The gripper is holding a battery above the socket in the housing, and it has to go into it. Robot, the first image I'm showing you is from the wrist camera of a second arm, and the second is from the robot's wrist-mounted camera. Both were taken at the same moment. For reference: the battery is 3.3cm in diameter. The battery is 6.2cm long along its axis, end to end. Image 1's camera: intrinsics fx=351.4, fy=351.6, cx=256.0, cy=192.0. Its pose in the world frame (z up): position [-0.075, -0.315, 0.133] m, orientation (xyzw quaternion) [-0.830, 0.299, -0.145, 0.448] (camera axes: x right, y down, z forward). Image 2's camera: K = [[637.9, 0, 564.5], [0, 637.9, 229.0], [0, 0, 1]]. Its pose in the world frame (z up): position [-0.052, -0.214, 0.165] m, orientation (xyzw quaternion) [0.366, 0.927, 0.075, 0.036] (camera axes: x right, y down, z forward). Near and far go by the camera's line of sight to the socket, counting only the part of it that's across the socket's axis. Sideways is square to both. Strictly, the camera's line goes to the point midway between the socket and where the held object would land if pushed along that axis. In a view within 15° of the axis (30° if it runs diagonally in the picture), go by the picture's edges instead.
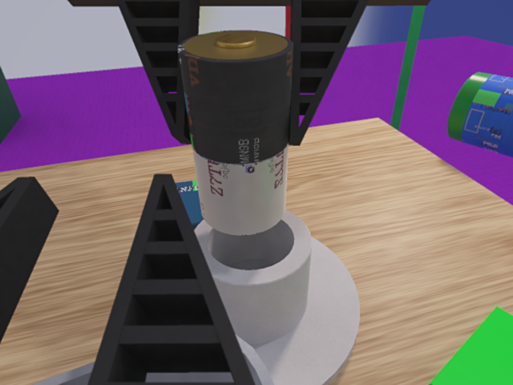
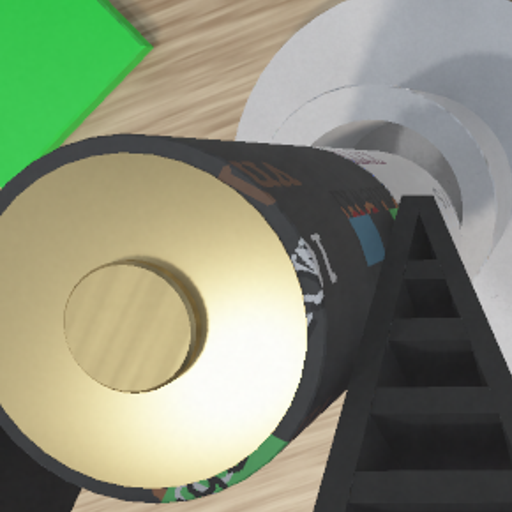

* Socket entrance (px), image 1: x=250, y=238
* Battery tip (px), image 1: x=243, y=206
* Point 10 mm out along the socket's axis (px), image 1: x=249, y=218
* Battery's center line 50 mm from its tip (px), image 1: x=237, y=81
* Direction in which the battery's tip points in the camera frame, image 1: [0.01, 0.79, 0.61]
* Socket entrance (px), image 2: x=375, y=208
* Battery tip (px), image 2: x=372, y=242
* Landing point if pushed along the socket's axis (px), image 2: x=391, y=230
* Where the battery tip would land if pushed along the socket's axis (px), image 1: x=244, y=230
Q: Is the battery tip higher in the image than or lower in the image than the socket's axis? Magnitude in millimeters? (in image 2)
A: Lower, 5 mm
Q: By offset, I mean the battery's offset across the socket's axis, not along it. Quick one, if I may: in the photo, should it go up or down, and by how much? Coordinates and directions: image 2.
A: Up, 5 mm
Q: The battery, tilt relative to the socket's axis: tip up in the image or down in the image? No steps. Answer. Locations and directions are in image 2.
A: Down
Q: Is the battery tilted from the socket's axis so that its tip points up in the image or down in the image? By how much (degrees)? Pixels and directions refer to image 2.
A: Down, 4°
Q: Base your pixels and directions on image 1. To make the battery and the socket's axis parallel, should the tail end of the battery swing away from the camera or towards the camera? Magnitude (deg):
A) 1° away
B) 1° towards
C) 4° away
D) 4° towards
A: C
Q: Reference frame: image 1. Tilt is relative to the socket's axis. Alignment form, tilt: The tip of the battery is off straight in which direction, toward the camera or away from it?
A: The tip is off straight by 4° away from the camera.
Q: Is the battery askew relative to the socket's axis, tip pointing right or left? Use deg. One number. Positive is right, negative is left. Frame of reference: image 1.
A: -1
